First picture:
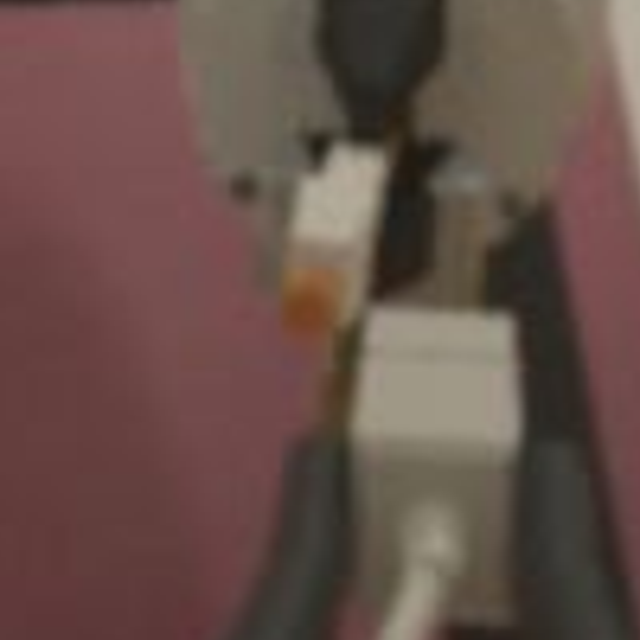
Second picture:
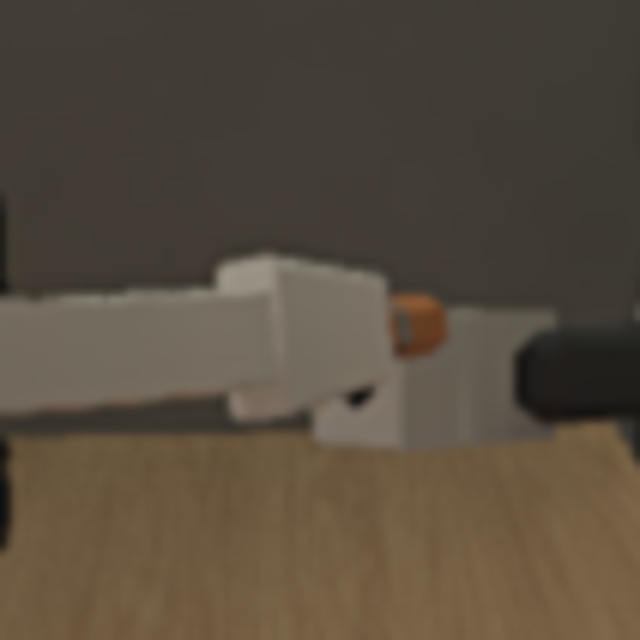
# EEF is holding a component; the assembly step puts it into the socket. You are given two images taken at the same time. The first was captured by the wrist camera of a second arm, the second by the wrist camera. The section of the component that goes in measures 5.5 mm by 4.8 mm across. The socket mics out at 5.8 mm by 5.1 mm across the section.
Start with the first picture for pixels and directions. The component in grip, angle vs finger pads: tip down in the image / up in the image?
up
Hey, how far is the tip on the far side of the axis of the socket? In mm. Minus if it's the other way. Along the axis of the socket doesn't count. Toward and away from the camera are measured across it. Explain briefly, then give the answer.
The first picture: tip at (304, 314), socket at (437, 387)
The second picture: tip at (430, 325), socket at (354, 378)
Let g be the gap along the axis, d the offset away from the first picture's camera, and s the offset to the right in the first picture
s ≈ -12.8 mm
In the first picture it looks 5.4 mm out along the axis: 0.42 g - 0.91 d - 0.08 s = 5.4
In the second picture it looks -7.0 mm out along the axis: 0.73 g - 0.04 d + 0.68 s = -7.0
Solving: g = 2.1 mm, d = -3.8 mm
Answer: -3.8
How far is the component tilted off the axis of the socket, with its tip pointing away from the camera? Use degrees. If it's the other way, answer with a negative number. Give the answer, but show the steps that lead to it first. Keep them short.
Tip at (304, 314)
50 mm back along its center line: (361, 169)
If it were straight, that would be at (343, 141)
The difference has a component of 25.2 px away from the camera
At about 8.33 px/mm, that's 25.2 / 8.33 = 3.0 mm
Its back end leans asin(3.0 / 50) = 3° that way, so its tip points toward the camera
Answer: -3
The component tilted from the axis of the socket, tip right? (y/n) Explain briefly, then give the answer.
Tip at (304, 314)
50 mm back along its center line: (361, 169)
If it were straight, that would be at (343, 141)
The difference has a component of 21.3 px right
At about 8.25 px/mm, that's 21.3 / 8.25 = 2.6 mm
Its back end leans asin(2.6 / 50) = 3° that way, so its tip points left
Answer: no
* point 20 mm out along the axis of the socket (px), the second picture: (190, 382)
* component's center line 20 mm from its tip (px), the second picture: (253, 339)
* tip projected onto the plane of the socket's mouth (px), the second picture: (446, 325)
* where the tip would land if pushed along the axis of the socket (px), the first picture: (302, 324)
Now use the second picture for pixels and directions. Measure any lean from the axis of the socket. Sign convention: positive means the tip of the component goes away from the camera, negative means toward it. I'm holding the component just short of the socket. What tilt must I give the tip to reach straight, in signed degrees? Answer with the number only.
3
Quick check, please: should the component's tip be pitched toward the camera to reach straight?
No
